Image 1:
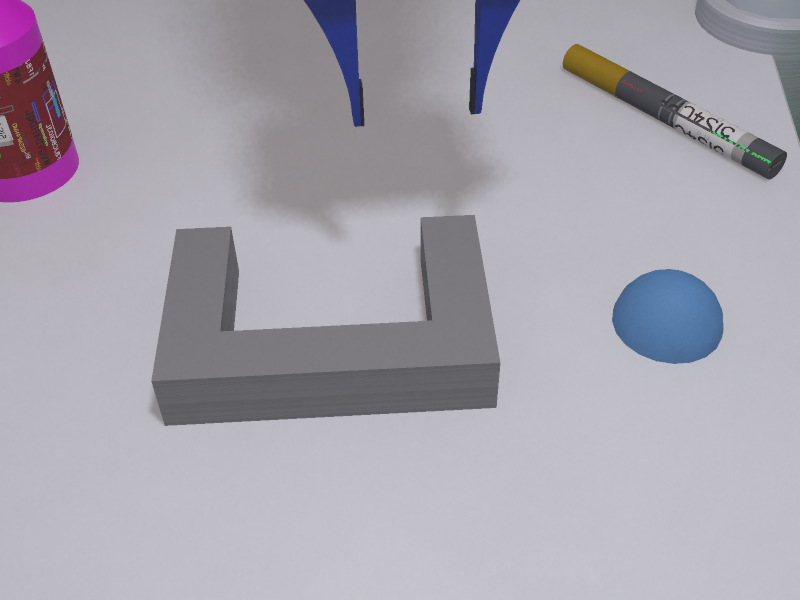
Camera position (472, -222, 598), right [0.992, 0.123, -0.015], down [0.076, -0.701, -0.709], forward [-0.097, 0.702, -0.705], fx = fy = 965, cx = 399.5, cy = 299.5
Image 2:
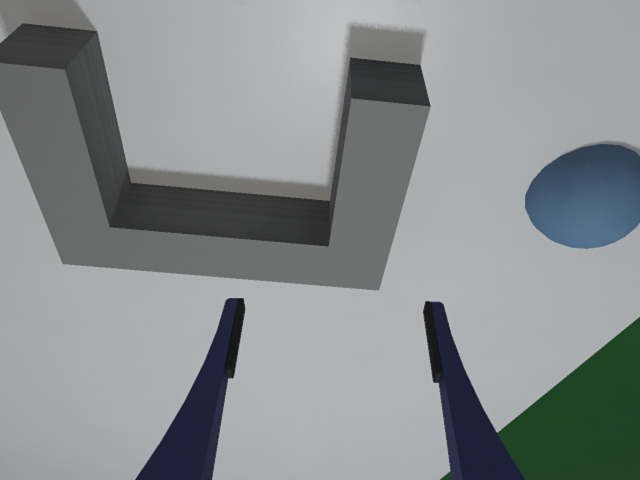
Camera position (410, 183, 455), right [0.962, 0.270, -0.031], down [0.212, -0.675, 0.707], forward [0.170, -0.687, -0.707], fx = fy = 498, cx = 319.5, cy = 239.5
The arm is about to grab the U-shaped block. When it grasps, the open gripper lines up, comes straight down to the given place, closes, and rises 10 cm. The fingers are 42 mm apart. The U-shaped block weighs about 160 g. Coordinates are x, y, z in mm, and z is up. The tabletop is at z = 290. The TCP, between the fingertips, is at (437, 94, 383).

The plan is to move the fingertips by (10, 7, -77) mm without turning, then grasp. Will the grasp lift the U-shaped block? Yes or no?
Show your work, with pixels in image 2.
Open fingertips: (309, 115) and (434, 116)
Their height above the table: 16 mm
Way in: clear.
The fingers overlap it by 11 mm from their tips.
Width at the pads: 24 mm
Once gripped, the pads press on it about 5° from head-on.
Weight: about 160 g
Center of mass: (225, 195), 70 mm horizontally from the middle of where it's gripped
The pads can hold that.
Answer: Yes
